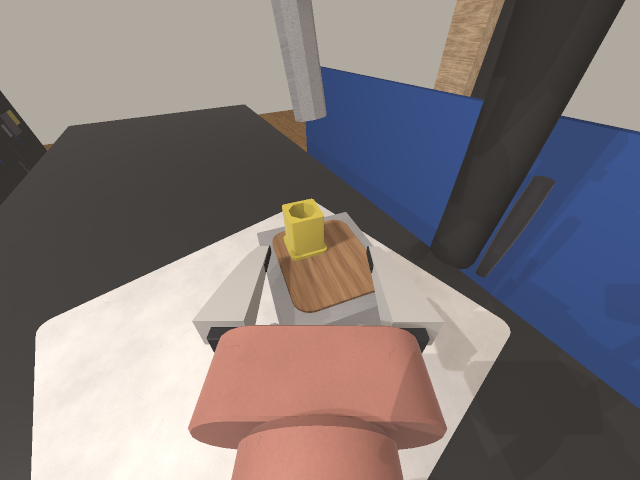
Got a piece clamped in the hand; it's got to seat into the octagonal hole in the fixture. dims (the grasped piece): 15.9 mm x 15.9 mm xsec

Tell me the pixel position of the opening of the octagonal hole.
(302, 210)
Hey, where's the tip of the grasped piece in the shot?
(311, 117)
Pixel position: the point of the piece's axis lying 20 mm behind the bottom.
(303, 71)
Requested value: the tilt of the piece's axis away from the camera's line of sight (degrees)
82
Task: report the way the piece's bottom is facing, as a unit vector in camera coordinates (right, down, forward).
[0.16, 0.80, 0.58]
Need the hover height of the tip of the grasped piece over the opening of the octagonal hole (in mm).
54
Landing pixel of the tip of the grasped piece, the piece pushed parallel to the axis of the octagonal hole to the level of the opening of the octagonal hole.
(314, 204)
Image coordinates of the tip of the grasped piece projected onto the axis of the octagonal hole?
(296, 122)
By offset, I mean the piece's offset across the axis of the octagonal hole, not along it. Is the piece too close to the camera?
No.
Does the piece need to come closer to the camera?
Yes.
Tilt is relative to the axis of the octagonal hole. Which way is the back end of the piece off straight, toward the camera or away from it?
Away from the camera, by 6°.
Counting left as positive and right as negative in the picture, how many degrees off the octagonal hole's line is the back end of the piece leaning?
8°
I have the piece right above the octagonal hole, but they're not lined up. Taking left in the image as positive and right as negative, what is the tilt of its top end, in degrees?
8°
